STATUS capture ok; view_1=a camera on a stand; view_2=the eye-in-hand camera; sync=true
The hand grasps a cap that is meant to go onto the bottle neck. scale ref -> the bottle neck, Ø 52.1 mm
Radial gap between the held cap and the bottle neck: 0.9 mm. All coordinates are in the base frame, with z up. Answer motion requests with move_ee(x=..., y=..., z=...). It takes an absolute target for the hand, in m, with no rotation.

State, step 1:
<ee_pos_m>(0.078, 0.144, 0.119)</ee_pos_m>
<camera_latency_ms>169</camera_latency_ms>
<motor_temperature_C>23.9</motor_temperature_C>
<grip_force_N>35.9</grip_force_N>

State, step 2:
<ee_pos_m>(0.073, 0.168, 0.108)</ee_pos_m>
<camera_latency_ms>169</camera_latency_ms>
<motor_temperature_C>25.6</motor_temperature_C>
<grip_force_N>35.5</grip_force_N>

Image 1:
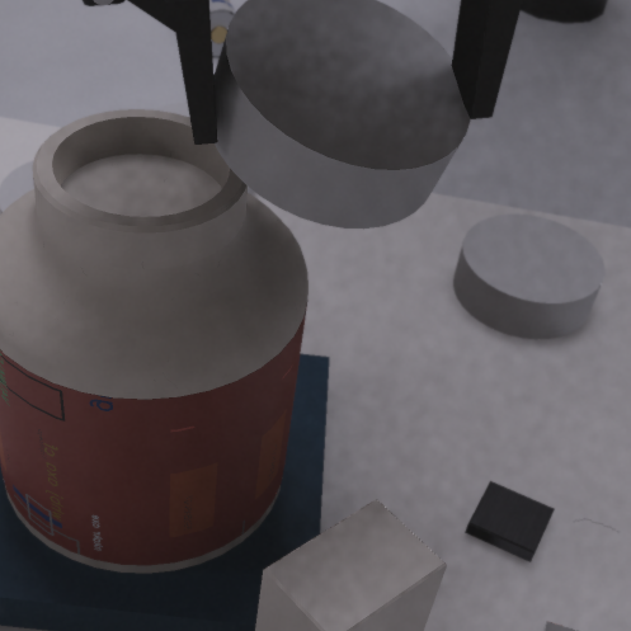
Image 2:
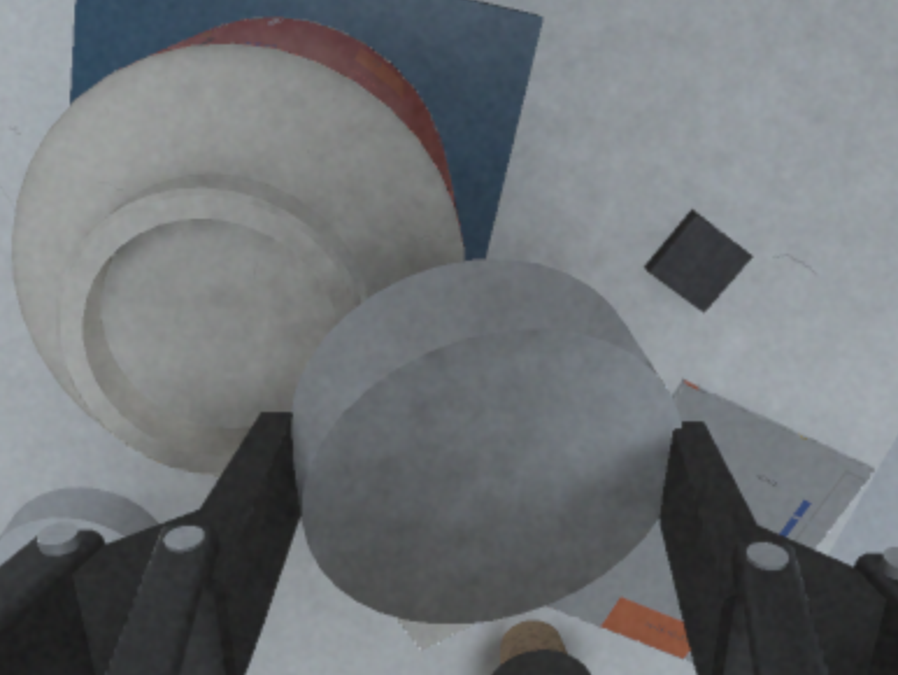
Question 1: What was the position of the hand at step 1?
(0.078, 0.144, 0.119)
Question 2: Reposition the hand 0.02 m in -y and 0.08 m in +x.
move_ee(x=0.153, y=0.148, z=0.108)
